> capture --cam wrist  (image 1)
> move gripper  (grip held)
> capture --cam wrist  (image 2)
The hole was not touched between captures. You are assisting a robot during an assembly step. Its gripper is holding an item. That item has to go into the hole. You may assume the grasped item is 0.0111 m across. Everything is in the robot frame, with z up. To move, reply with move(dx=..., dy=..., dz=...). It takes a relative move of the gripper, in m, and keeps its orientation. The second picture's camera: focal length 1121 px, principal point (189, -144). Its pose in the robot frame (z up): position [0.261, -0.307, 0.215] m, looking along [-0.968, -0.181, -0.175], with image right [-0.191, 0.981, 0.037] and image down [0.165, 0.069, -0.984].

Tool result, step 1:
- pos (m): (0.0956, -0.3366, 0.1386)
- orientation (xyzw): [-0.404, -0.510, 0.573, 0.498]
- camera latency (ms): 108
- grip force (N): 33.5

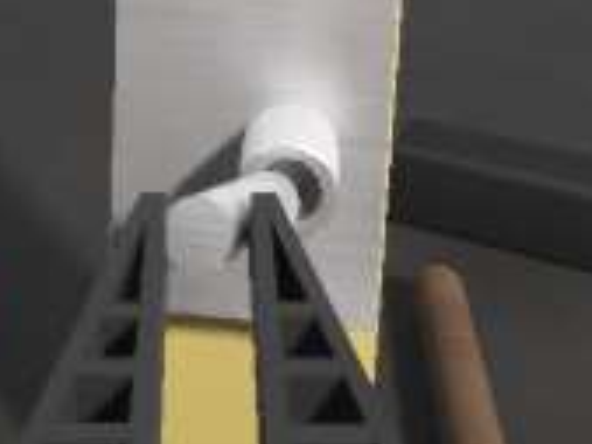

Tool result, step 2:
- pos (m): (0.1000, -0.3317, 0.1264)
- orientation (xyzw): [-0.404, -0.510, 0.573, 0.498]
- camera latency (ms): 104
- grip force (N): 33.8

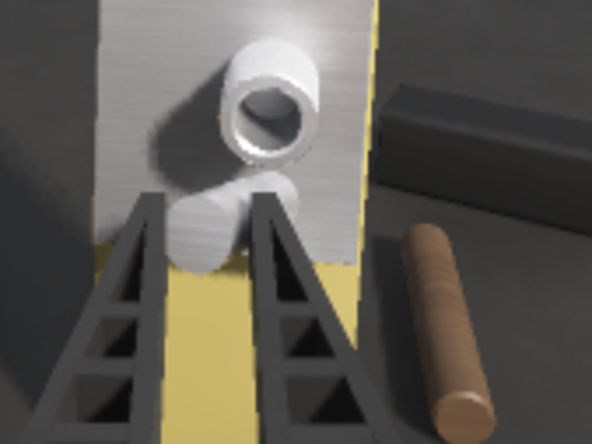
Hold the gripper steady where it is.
move(dx=0.0000, dy=0.0000, dz=0.0000)
